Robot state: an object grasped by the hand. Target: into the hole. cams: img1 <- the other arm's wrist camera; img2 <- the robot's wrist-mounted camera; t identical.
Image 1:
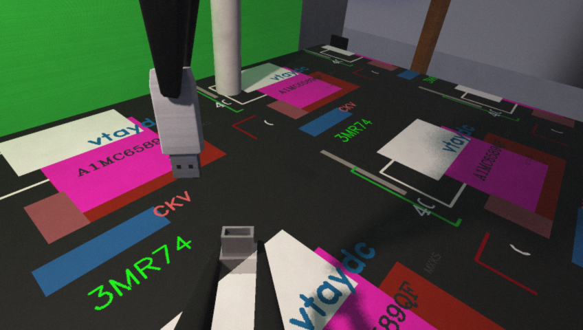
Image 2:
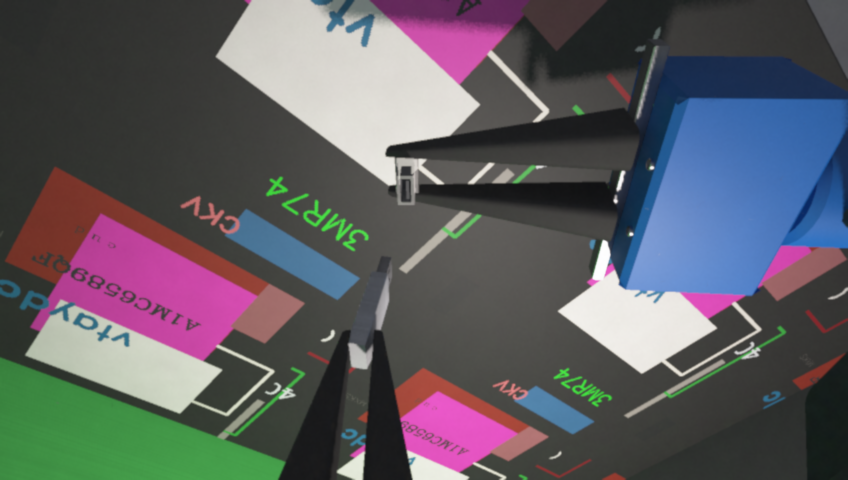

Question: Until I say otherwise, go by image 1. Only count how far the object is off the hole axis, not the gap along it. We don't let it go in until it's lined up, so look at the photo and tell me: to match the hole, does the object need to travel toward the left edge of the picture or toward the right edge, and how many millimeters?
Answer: Toward the right edge, 20.0 mm

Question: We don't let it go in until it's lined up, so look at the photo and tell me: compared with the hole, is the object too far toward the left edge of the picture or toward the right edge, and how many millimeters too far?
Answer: Toward the left edge, 20.0 mm

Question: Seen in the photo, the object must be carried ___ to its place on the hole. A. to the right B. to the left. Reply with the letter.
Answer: A

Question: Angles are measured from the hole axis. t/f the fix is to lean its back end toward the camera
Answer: true

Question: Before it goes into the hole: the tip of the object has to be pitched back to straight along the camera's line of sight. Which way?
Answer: Away from the lens

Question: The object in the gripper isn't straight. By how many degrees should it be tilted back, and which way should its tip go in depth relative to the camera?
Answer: 9°, tip away from the camera

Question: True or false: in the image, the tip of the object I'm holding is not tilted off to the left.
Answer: True

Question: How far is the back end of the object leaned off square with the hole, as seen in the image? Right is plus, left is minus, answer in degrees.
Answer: -2°

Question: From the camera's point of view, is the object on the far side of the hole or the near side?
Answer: The far side
